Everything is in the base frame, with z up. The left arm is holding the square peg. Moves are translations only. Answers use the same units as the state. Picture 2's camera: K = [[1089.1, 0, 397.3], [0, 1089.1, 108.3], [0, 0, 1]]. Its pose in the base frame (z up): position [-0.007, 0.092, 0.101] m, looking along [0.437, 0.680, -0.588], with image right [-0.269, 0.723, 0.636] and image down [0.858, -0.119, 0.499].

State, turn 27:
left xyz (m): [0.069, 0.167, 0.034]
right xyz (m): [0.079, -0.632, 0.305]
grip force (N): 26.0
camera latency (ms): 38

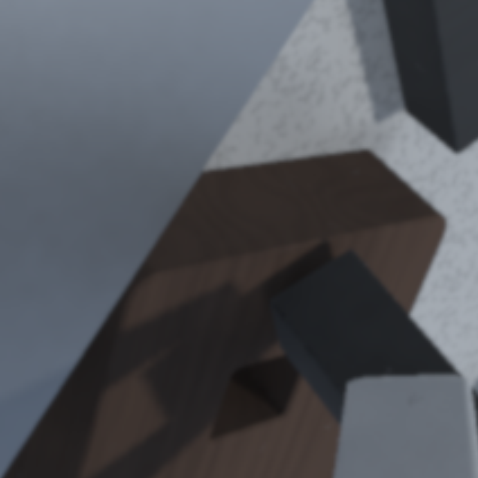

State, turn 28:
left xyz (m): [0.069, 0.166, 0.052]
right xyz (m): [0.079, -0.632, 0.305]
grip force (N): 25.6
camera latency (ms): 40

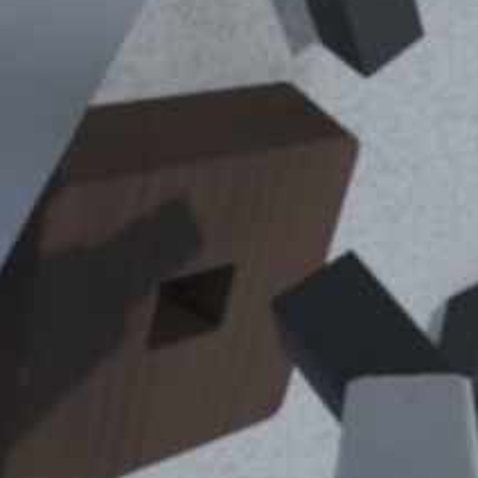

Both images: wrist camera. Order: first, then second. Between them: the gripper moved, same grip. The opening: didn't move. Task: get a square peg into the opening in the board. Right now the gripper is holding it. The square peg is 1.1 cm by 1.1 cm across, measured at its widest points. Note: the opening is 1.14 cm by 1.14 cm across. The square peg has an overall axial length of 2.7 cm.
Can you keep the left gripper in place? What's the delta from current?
[0.000, 0.000, 0.000]

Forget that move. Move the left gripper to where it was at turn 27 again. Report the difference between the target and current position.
[0.000, 0.001, -0.018]

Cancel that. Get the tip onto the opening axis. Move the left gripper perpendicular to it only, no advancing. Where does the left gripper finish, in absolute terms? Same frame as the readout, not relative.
[0.086, 0.165, 0.052]
